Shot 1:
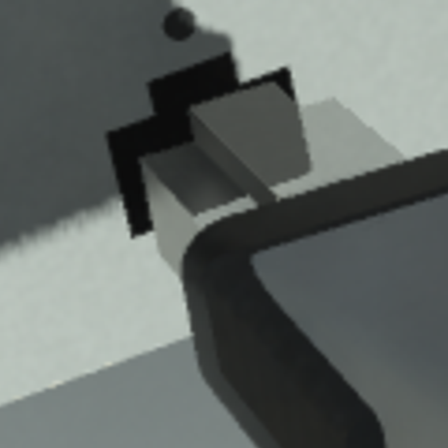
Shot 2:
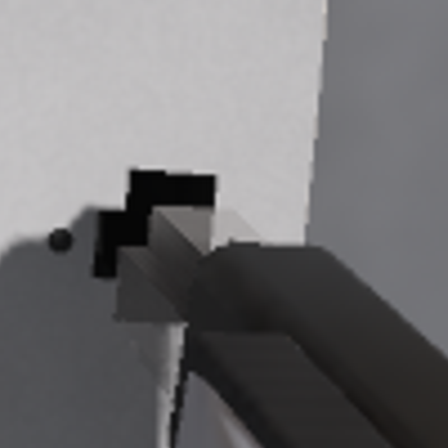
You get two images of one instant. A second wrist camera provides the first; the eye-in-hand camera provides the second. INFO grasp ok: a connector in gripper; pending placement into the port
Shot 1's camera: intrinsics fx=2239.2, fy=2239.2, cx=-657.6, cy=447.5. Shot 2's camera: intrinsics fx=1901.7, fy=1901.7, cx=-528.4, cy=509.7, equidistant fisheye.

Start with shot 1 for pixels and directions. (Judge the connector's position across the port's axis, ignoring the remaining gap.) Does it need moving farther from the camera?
Yes.
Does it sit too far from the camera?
No.
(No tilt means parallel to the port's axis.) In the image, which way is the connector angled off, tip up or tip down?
Tip up
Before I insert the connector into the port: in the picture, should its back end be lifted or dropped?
Lifted
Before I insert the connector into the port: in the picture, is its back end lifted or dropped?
Dropped
